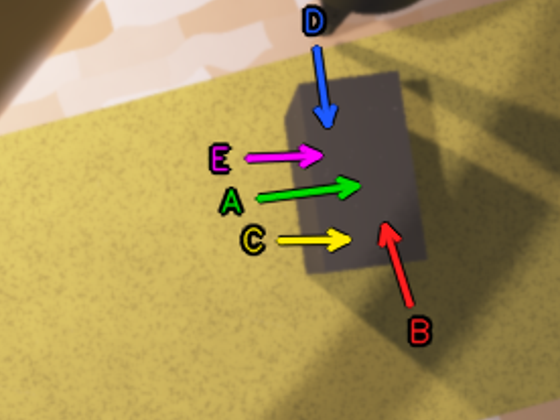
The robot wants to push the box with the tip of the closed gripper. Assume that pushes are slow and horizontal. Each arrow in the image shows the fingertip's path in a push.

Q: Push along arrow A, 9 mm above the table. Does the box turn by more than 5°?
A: No.
